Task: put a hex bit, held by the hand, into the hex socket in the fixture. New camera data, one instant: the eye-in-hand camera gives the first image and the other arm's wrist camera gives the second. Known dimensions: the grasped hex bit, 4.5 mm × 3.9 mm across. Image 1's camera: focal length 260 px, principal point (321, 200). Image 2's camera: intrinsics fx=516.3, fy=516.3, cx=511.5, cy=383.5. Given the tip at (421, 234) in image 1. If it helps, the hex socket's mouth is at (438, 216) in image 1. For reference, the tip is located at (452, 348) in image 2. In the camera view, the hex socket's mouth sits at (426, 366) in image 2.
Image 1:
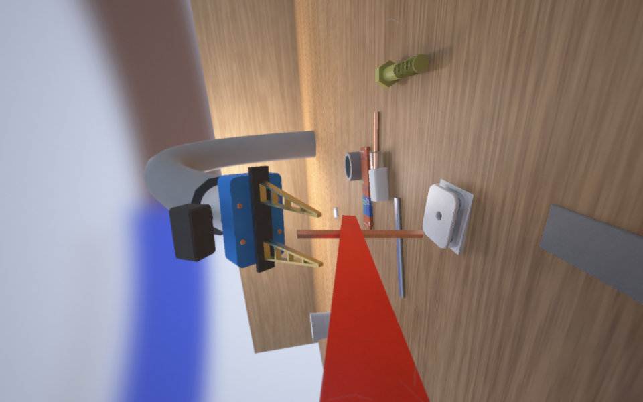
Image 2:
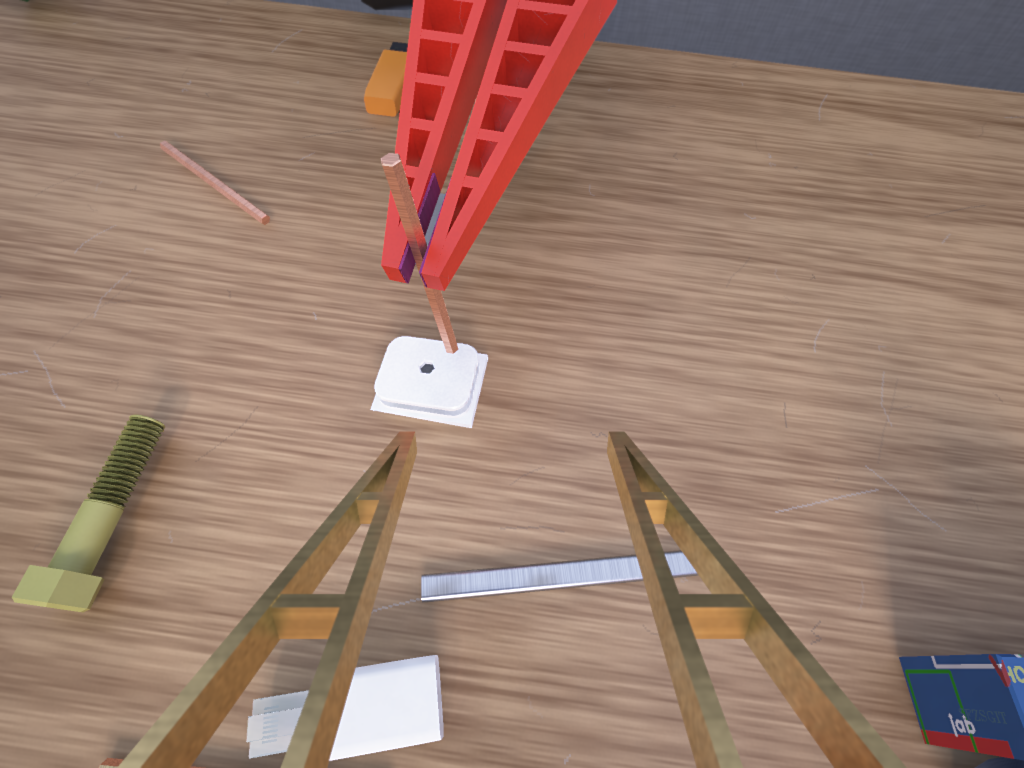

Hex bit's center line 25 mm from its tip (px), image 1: (378, 234)
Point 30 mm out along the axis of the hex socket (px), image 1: (386, 218)
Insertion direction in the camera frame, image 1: [0.99, -0.03, 0.16]
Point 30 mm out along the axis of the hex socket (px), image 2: (408, 310)
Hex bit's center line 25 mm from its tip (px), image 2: (435, 297)
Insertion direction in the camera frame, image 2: [0.03, 0.50, 0.87]
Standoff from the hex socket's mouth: 9 mm
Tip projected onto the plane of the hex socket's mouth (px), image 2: (455, 364)
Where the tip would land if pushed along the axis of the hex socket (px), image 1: (437, 233)

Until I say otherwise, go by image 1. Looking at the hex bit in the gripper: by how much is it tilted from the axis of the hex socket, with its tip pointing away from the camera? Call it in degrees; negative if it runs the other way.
1

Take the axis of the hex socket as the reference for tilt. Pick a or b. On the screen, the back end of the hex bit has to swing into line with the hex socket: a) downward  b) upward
a

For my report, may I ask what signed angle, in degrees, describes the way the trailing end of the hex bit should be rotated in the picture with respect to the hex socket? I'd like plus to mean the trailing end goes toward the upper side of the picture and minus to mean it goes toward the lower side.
-3°

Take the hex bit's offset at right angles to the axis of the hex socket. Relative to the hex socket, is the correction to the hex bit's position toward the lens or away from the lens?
Toward the lens

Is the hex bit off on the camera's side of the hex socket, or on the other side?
the other side
